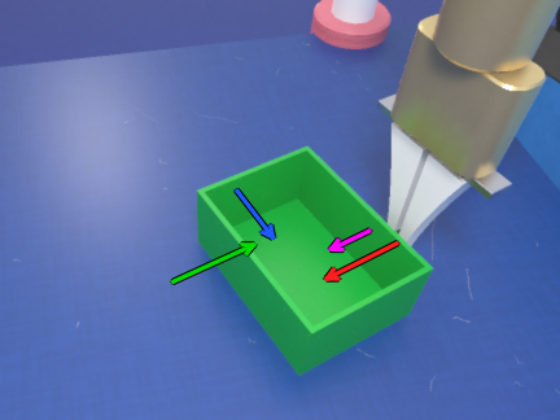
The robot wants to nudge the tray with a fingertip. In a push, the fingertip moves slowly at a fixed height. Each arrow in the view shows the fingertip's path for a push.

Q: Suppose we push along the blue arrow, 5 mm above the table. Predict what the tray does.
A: It slides along with almost no turn.
